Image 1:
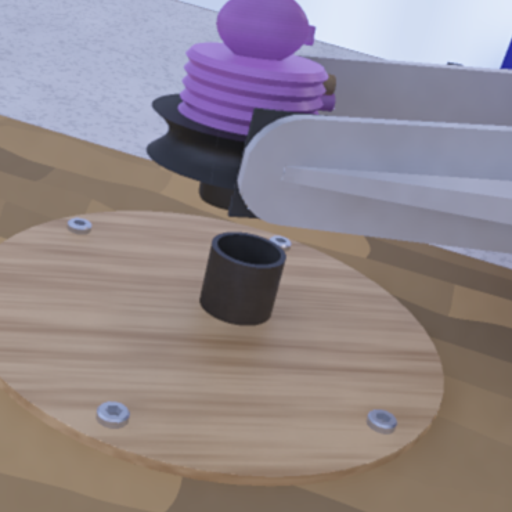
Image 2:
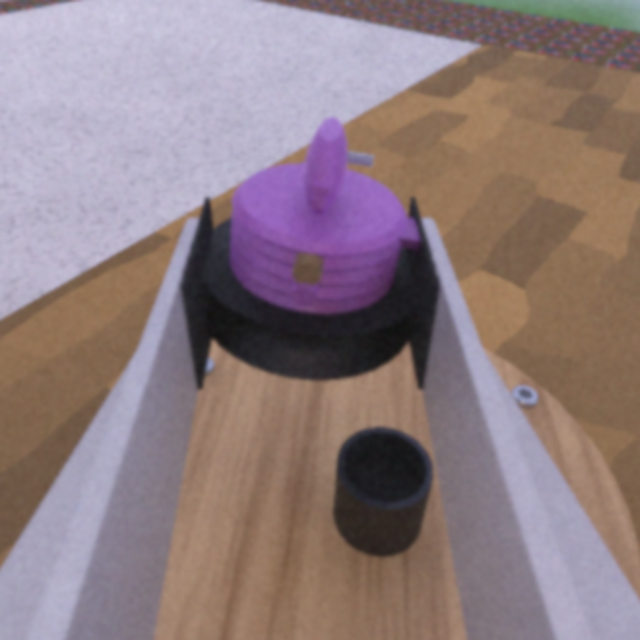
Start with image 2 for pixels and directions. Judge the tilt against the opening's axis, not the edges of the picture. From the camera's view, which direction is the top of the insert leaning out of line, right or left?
Right
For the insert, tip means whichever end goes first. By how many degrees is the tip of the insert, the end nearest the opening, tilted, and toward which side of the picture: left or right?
5° to the left
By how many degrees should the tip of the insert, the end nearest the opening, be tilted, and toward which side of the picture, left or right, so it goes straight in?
5° to the right
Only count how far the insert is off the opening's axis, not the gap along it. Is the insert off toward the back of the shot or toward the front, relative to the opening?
Toward the back
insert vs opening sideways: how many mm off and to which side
18 mm, left
